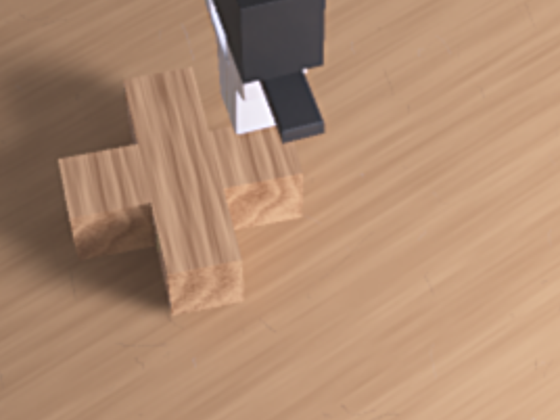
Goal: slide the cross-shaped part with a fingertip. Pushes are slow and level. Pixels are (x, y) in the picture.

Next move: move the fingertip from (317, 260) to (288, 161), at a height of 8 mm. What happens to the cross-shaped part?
It slides, and turns counterclockwise by about 30° (seen from above).
